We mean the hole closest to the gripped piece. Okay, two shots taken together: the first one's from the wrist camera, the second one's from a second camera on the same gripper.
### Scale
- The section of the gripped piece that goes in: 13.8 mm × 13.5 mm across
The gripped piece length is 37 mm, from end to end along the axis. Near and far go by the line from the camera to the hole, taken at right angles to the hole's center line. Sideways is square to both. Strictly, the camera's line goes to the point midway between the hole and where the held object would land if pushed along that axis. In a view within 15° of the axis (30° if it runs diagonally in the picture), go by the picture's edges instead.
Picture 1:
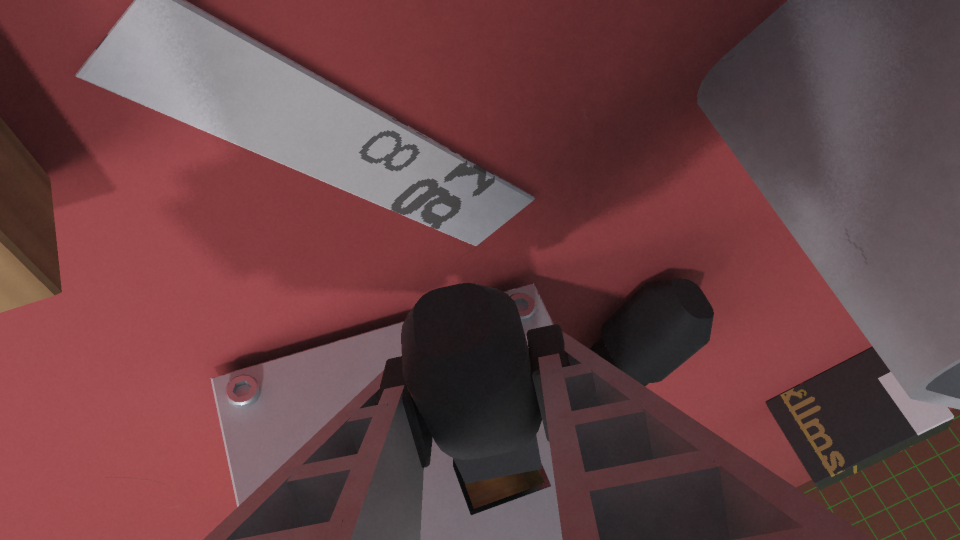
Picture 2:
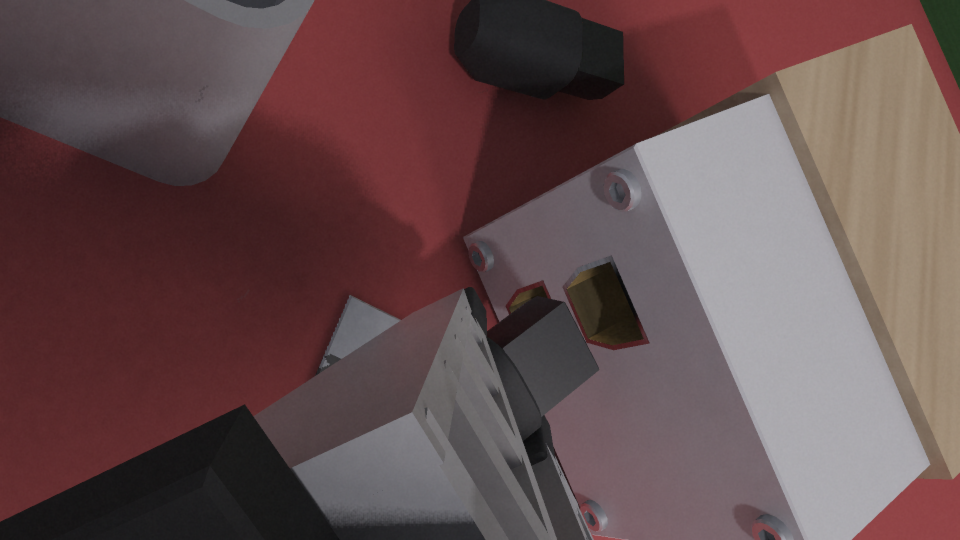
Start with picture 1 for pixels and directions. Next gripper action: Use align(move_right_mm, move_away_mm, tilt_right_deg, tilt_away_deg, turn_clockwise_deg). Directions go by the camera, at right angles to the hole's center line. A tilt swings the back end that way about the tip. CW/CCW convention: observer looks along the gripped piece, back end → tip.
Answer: align(0.1, 0.0, 15, -3, -14)
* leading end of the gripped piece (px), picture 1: (498, 441)
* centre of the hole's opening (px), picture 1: (495, 460)
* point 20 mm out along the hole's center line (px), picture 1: (503, 418)
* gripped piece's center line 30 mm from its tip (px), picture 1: (463, 347)
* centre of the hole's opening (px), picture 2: (601, 307)
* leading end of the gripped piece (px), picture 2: (560, 329)
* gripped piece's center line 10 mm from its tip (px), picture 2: (515, 363)
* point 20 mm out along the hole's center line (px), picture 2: (513, 352)
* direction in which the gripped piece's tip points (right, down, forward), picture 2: [0.77, -0.54, 0.33]
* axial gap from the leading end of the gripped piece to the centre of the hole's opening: 9.8 mm
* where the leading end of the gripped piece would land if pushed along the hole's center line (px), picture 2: (601, 307)
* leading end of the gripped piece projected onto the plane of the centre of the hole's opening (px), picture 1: (495, 460)
